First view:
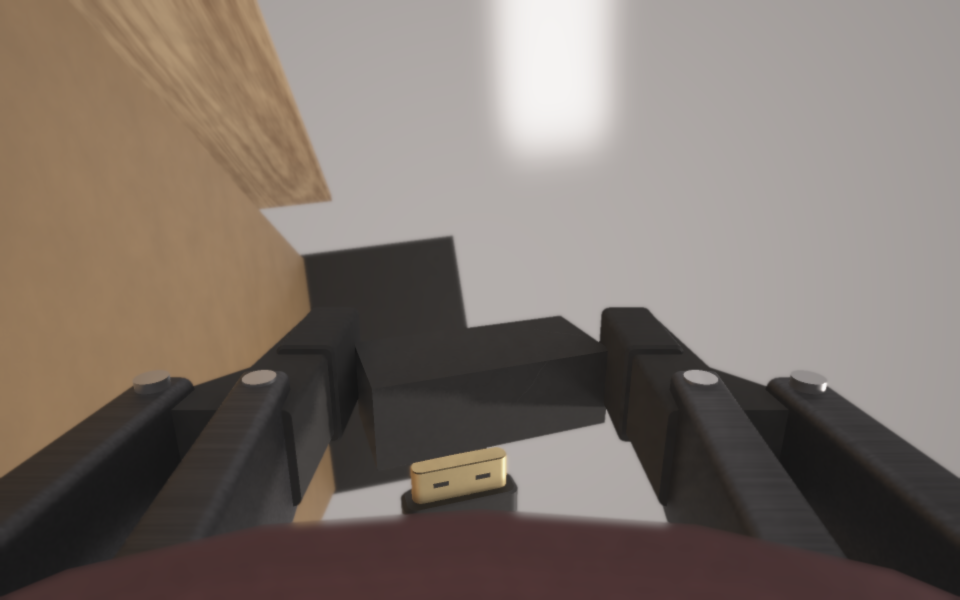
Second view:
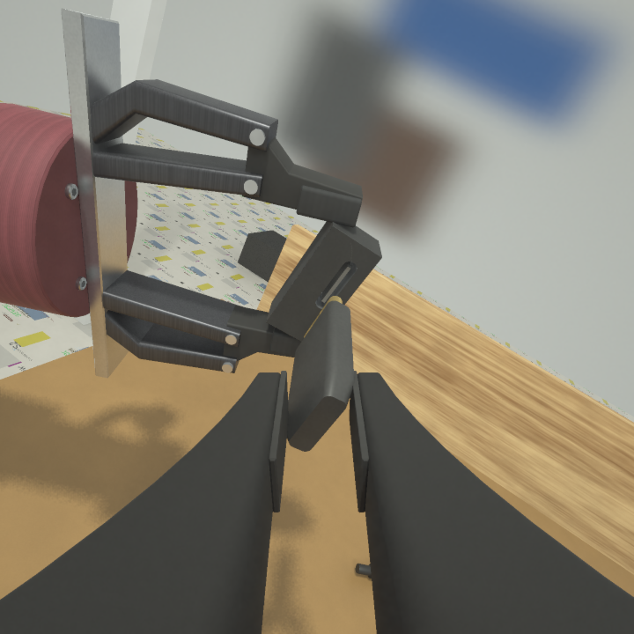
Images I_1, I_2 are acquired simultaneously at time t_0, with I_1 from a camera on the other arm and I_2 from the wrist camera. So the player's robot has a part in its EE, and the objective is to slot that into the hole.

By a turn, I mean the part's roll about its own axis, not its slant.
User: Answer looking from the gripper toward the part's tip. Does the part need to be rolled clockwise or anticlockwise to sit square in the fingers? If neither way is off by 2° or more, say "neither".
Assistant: Anticlockwise
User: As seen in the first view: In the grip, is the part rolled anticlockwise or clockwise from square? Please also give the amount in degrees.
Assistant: 30.0° anticlockwise
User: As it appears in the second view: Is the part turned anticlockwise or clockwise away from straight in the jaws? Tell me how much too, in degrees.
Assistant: 30.0° clockwise
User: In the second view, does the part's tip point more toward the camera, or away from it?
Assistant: Away
